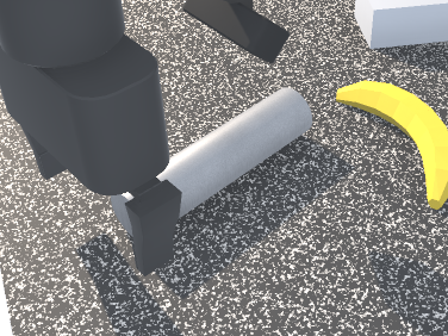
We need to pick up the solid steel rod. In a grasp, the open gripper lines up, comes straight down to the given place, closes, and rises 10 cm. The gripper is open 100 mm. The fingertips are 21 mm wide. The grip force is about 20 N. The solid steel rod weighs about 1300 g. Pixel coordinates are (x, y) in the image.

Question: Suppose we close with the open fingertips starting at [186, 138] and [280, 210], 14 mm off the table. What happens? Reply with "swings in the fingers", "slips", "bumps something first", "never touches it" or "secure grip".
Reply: secure grip
